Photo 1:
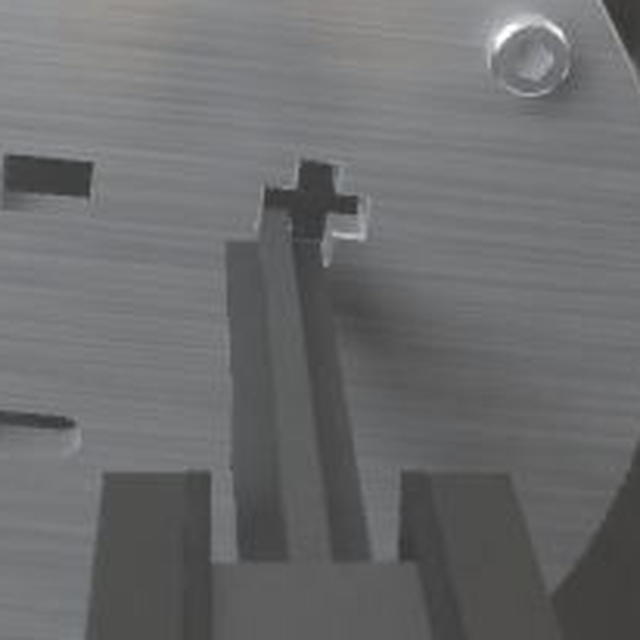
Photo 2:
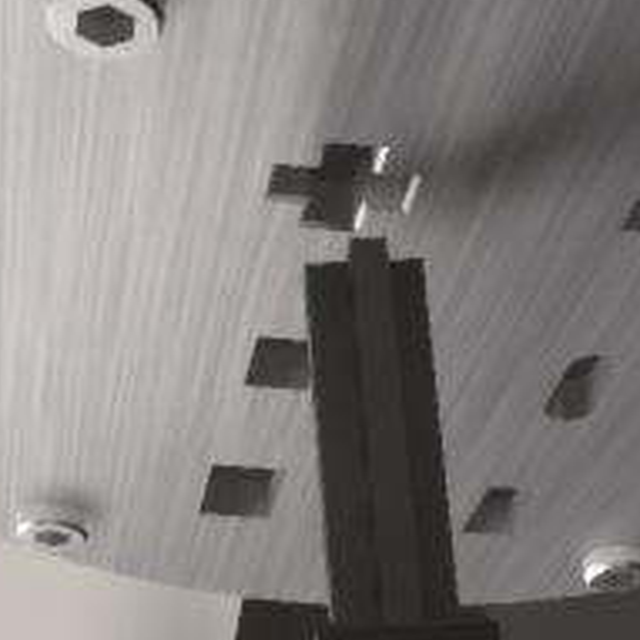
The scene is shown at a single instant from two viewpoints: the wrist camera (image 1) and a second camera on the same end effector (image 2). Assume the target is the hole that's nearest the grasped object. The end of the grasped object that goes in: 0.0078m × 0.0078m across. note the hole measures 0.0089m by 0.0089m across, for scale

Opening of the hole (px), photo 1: [313, 212]
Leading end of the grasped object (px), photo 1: [272, 253]
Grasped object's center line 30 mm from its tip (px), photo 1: [303, 561]
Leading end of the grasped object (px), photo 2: [362, 270]
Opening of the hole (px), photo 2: [341, 189]
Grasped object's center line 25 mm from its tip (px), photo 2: [394, 619]
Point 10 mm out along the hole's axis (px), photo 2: [341, 323]
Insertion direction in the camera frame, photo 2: [0.03, -0.94, 0.33]
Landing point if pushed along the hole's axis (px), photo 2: [362, 223]
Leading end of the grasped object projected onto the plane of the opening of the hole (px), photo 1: [269, 231]

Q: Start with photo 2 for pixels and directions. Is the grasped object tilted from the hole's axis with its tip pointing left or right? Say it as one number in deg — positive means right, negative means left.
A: -4

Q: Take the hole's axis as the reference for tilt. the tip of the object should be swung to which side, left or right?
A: right

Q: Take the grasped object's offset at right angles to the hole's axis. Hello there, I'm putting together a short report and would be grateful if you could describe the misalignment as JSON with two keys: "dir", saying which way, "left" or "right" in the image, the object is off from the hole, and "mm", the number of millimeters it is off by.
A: {"dir": "right", "mm": 1.4}

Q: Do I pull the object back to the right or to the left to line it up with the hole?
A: left

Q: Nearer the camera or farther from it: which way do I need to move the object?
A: Nearer the camera.

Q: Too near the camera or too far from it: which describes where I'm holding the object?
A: Too far from it.

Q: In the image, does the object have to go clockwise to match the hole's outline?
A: Yes.

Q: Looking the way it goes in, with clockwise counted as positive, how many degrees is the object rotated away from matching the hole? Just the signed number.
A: -6

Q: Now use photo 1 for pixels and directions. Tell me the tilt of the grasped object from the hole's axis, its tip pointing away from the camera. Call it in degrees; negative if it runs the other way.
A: -4

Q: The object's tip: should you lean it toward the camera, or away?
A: away
